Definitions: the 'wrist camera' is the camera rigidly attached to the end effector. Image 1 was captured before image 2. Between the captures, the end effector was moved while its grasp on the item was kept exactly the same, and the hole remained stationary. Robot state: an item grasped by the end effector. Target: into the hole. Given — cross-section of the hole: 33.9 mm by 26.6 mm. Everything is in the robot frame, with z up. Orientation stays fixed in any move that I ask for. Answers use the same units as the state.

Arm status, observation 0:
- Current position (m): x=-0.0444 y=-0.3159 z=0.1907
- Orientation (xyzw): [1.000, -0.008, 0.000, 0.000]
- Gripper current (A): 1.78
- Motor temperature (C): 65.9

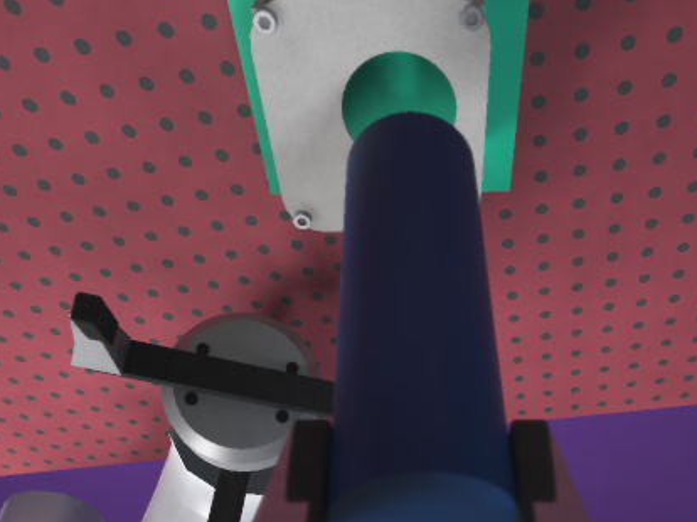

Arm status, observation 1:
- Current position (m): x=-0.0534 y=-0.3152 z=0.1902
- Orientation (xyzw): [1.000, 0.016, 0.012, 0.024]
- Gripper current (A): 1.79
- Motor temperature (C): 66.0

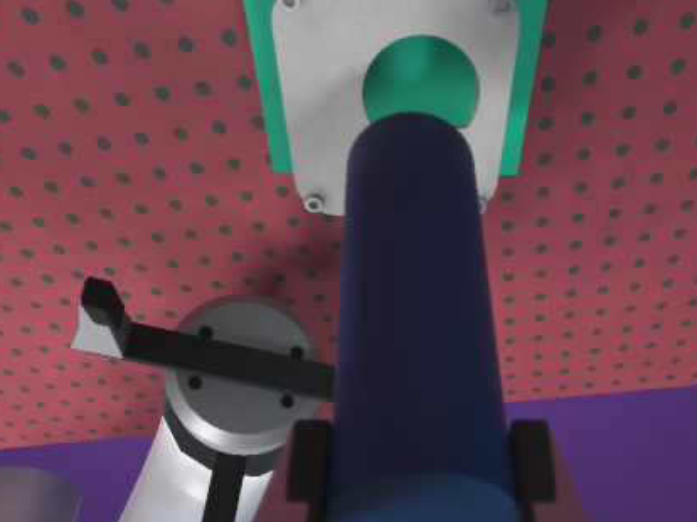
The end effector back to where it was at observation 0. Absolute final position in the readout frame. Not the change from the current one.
x=-0.0444 y=-0.3159 z=0.1907

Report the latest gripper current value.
1.79 A

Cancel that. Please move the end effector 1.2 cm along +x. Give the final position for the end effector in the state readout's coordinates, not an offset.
x=-0.0414 y=-0.3152 z=0.1902
